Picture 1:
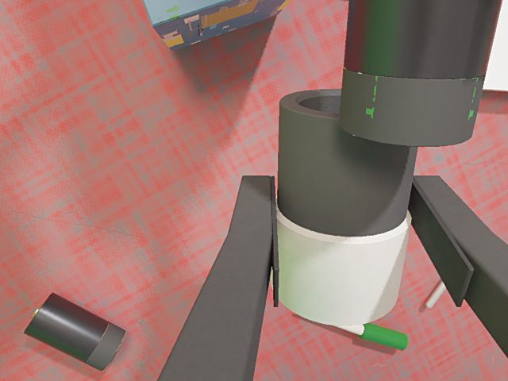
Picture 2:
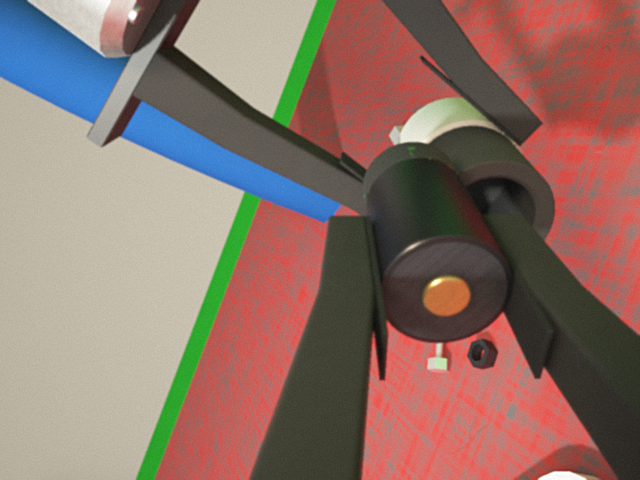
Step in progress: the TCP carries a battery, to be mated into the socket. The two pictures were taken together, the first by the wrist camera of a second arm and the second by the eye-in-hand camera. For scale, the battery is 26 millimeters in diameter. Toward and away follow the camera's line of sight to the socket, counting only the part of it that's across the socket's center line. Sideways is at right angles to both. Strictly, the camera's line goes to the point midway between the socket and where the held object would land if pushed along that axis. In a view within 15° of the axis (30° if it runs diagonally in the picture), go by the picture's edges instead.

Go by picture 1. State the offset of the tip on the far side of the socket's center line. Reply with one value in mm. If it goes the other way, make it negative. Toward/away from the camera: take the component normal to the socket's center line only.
-23.9
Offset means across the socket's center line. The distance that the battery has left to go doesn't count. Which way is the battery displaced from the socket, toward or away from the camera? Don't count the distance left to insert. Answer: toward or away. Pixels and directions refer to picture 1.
toward
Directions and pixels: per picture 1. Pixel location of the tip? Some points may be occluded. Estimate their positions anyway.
[402, 128]
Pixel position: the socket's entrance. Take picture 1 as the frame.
[349, 101]
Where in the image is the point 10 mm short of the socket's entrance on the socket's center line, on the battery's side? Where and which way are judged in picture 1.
[353, 62]
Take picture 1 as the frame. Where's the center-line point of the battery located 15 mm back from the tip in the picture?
[414, 51]
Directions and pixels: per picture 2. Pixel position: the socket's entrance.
[490, 221]
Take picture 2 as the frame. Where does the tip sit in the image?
[409, 185]
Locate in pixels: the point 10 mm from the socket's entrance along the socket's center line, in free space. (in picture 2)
[500, 238]
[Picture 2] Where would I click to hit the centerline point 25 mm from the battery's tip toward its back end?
[424, 230]
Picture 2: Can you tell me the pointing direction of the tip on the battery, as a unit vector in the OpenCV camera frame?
[-0.01, -0.51, 0.86]
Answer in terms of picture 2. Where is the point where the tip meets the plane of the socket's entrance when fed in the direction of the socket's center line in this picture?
[409, 185]
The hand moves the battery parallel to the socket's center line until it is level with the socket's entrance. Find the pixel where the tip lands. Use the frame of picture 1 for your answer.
[402, 128]
